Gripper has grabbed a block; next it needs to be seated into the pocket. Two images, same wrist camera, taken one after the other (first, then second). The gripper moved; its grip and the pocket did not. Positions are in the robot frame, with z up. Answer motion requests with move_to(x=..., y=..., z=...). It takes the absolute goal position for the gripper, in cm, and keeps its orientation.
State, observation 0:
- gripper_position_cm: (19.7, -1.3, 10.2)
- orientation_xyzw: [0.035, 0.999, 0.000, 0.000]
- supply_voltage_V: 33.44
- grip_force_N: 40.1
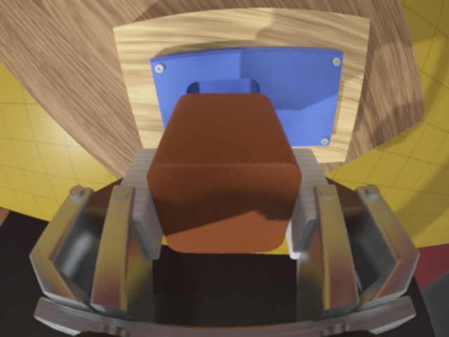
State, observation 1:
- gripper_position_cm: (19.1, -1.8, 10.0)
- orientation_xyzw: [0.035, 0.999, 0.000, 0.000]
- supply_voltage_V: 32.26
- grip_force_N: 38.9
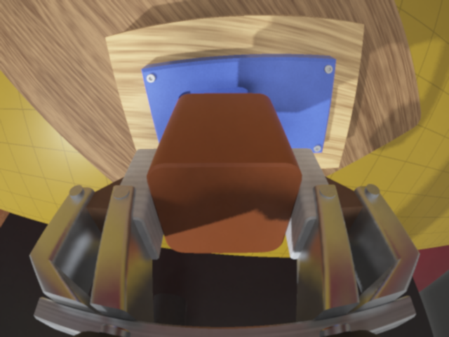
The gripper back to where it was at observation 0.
move_to(x=19.7, y=-1.3, z=10.2)

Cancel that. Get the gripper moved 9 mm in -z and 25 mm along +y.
move_to(x=19.1, y=0.7, z=9.1)

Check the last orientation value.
[0.035, 0.999, 0.000, 0.000]
